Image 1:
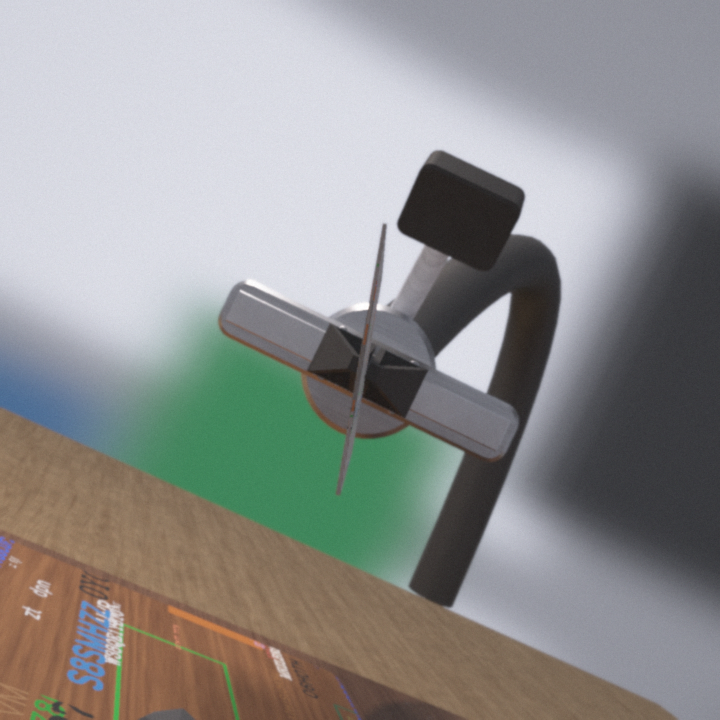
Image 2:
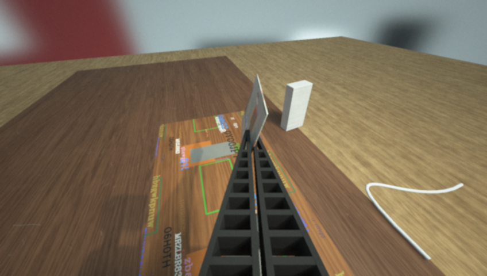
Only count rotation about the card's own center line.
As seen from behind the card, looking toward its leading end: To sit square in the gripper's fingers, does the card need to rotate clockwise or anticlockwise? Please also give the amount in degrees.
Anticlockwise, 16.0°
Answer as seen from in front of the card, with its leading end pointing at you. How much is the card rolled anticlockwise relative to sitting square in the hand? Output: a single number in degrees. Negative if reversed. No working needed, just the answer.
16.0
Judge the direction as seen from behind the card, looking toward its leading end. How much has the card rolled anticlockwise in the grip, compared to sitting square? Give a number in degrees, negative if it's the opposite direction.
-16.0
